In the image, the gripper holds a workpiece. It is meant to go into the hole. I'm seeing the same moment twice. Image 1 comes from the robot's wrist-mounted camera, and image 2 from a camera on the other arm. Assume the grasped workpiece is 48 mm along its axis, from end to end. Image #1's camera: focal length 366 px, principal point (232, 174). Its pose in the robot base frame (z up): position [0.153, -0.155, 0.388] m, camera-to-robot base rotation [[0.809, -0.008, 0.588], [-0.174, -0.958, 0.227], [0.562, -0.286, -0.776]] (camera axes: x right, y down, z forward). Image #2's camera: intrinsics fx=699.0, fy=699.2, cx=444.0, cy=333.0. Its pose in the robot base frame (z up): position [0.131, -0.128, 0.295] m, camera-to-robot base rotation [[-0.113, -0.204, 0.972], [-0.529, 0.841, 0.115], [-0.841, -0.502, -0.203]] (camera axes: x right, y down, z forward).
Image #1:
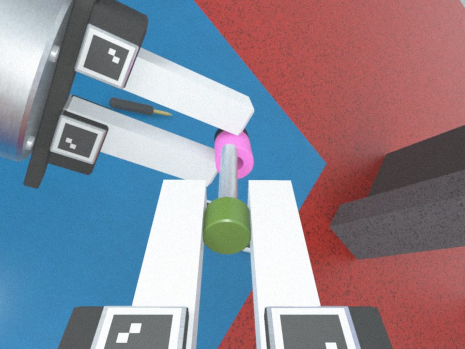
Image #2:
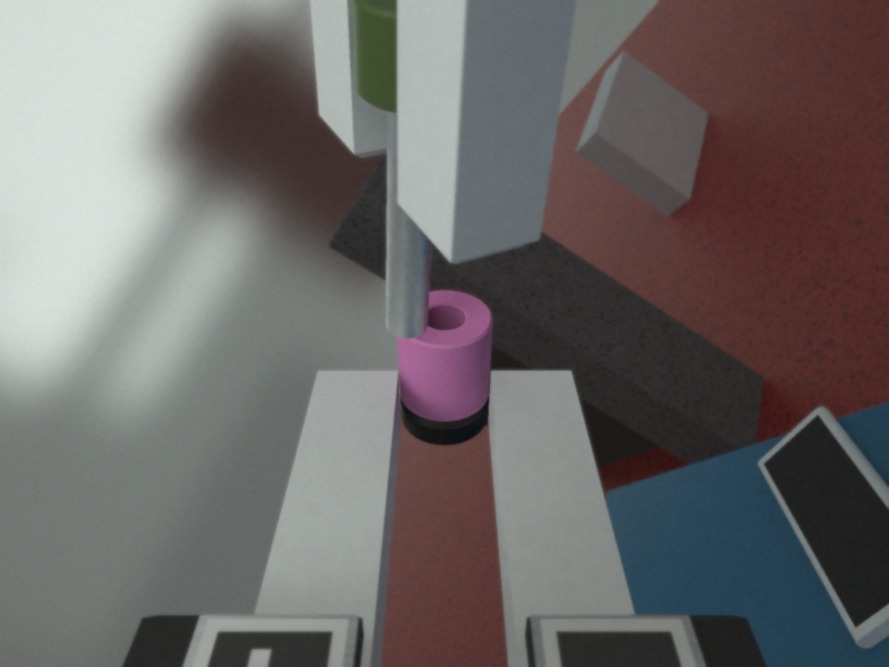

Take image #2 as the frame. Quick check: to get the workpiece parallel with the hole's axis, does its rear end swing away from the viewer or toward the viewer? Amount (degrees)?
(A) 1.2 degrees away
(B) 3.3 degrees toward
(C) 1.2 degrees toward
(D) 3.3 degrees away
D
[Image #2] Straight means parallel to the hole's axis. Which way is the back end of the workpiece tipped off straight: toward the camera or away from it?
The back end is tipped toward the camera.
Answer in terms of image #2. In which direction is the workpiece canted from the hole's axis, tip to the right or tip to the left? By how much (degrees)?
Left, 3.4 degrees
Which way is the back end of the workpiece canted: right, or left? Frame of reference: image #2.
It's canted right.
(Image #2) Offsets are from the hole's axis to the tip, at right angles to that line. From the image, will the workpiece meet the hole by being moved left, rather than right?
No
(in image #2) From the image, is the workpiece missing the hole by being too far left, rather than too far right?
Yes
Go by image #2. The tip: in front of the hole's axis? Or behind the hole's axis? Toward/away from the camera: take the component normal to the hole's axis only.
In front
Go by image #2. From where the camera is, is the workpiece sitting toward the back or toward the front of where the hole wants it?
front
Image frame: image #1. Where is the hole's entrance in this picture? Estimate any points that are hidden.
(234, 164)
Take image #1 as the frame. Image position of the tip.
(229, 150)
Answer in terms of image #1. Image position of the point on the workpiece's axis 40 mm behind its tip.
(227, 220)
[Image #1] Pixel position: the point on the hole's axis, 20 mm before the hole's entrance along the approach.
(238, 193)
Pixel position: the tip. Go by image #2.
(406, 324)
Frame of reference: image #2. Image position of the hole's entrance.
(444, 316)
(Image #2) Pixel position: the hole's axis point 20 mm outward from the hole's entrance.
(444, 205)
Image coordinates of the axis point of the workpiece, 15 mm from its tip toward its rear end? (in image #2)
(409, 243)
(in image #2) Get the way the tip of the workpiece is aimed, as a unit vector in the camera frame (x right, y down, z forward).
[-0.06, 0.75, 0.66]
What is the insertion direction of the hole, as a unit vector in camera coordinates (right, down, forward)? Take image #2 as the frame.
[0.00, 0.79, 0.61]
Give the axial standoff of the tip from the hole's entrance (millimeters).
2.6 mm
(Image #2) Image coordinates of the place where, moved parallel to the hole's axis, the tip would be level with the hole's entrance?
(407, 338)
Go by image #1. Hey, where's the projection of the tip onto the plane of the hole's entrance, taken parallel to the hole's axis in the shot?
(229, 147)
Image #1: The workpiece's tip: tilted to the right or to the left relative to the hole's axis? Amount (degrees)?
Right, 4.6 degrees
